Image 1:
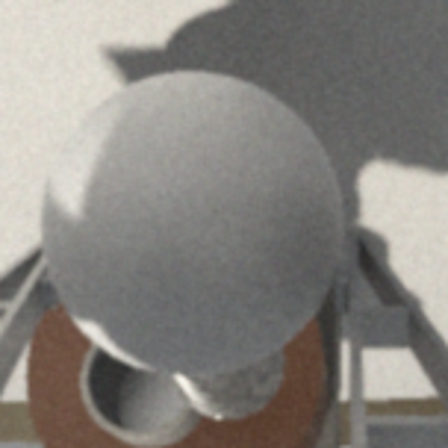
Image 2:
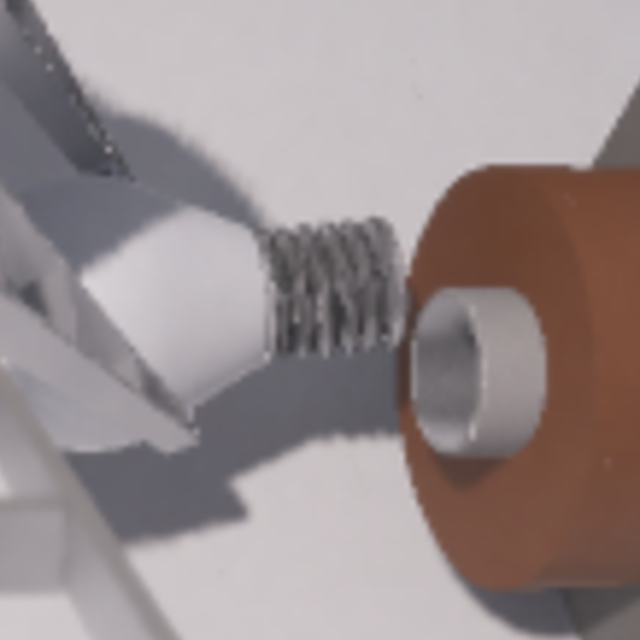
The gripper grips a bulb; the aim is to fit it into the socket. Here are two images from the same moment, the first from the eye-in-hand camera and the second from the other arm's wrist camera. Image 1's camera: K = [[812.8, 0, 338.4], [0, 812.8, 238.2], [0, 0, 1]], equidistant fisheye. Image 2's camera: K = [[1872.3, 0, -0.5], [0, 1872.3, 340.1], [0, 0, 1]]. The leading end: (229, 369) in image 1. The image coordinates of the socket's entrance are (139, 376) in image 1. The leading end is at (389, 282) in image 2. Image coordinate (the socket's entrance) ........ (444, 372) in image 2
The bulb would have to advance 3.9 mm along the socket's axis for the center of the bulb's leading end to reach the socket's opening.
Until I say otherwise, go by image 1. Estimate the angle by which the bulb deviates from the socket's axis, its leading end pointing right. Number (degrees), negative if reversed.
-2.0
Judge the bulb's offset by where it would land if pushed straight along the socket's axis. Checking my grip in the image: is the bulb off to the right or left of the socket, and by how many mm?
Right, 22.5 mm
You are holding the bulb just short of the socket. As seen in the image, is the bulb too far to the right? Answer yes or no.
Yes
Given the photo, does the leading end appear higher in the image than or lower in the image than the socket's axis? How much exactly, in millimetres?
1.0 mm higher
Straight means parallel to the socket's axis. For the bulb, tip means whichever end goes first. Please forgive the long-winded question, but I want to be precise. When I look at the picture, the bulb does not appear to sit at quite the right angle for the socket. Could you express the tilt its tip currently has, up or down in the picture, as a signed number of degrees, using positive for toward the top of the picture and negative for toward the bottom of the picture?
-11.0°
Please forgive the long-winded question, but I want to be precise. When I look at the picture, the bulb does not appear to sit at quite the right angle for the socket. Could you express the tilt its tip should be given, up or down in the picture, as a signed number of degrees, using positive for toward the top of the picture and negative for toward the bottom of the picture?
+11.0°
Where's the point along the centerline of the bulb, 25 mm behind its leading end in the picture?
(215, 316)
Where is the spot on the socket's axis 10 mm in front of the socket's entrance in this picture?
(128, 366)
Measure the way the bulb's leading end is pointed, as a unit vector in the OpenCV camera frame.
[0.00, 0.57, 0.82]
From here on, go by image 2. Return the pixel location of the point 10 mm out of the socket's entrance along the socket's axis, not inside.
(393, 372)
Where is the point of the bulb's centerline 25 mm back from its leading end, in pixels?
(257, 295)
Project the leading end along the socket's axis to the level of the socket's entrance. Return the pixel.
(408, 282)
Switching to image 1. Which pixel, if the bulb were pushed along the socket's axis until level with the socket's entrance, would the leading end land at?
(232, 374)
